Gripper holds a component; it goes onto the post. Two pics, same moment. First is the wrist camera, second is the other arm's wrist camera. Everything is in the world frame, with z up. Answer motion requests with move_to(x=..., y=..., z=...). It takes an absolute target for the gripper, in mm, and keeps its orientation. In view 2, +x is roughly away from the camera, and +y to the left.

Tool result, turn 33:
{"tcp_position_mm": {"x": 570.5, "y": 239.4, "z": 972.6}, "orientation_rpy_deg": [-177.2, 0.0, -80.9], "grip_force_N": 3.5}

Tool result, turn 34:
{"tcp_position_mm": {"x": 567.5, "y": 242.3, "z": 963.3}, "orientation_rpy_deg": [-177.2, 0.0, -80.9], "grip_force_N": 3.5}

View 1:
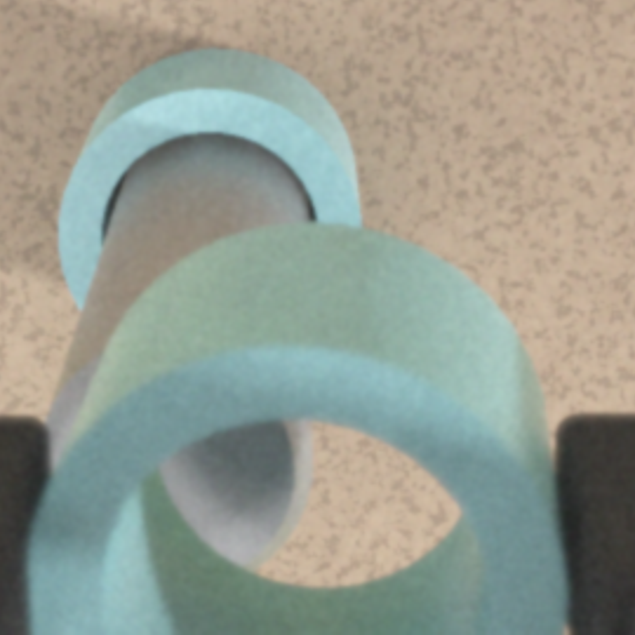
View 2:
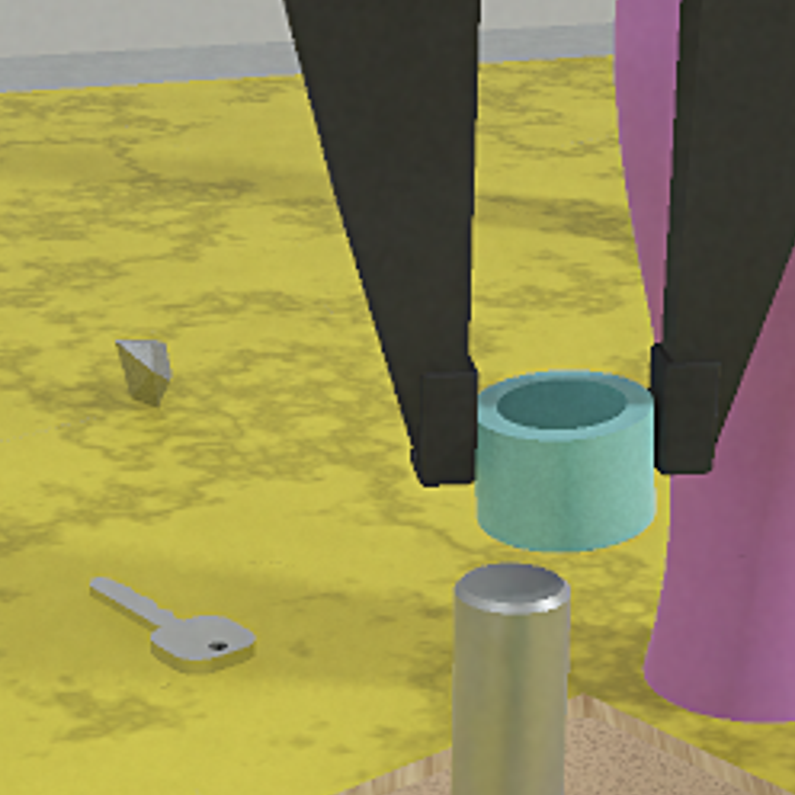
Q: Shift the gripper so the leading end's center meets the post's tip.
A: move_to(x=560.8, y=249.7, z=955.5)
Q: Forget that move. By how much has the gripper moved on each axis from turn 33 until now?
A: {"x": -3.0, "y": 2.9, "z": -9.3}
